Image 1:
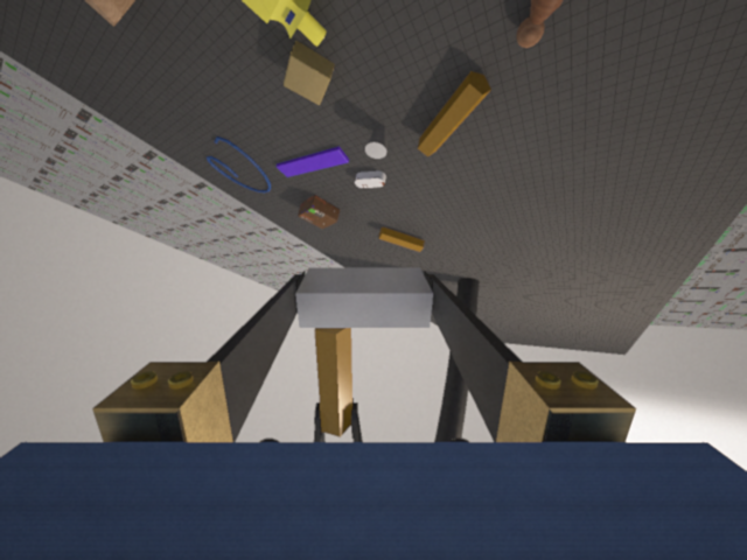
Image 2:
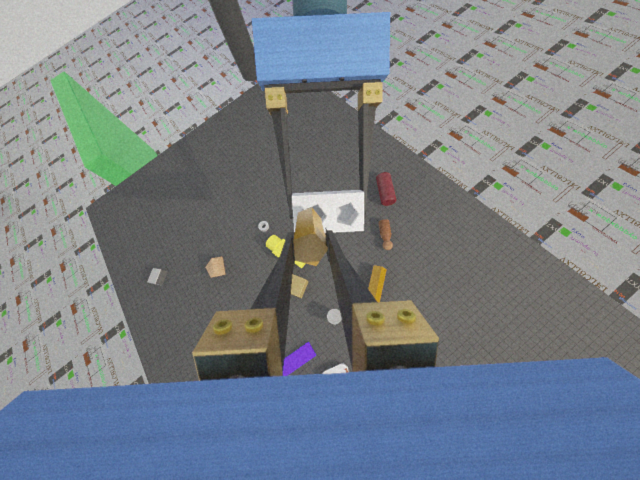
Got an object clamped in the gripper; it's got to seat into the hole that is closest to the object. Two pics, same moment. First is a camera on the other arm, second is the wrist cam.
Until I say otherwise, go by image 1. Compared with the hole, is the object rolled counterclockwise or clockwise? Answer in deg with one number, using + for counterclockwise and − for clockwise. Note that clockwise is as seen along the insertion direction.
0
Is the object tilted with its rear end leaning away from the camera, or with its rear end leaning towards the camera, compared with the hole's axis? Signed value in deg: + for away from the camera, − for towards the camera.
0
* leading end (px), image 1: (331, 324)
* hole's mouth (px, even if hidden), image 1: (340, 309)
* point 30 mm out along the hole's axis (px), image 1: (341, 350)
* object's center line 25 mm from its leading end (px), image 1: (333, 357)
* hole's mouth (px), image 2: (314, 216)
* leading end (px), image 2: (308, 219)
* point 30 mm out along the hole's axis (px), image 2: (315, 224)
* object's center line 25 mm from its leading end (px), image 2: (308, 226)
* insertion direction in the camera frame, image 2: [-0.03, -0.31, 0.95]
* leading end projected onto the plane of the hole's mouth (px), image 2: (308, 216)
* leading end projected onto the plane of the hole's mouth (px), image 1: (331, 309)
